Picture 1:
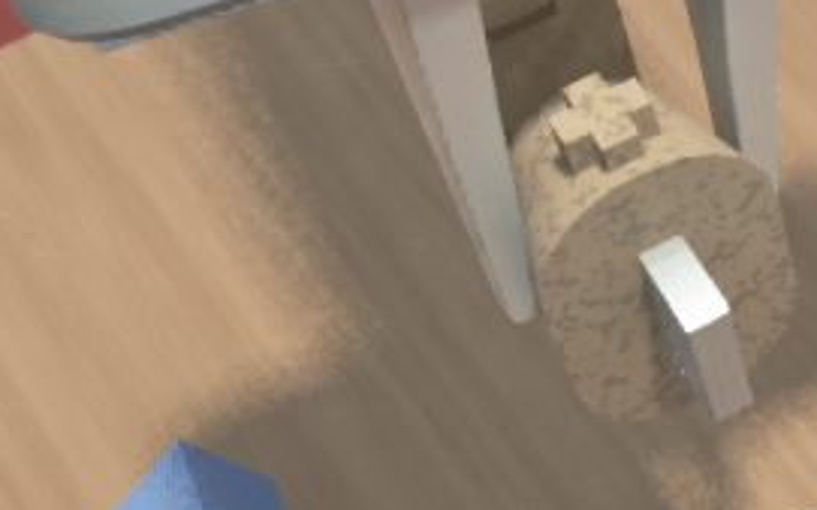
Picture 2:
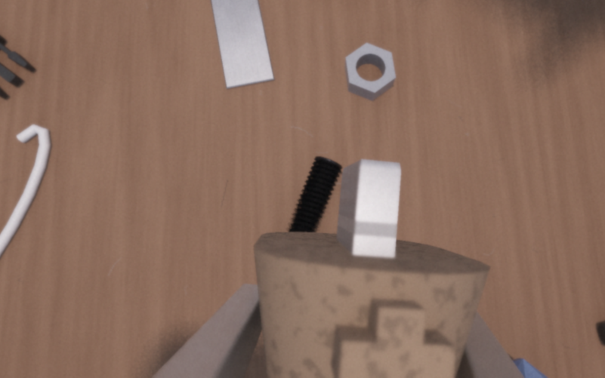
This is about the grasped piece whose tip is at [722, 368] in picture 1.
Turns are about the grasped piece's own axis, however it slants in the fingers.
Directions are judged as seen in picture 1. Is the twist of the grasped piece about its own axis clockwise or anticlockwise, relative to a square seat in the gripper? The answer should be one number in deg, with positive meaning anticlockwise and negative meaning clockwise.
+9
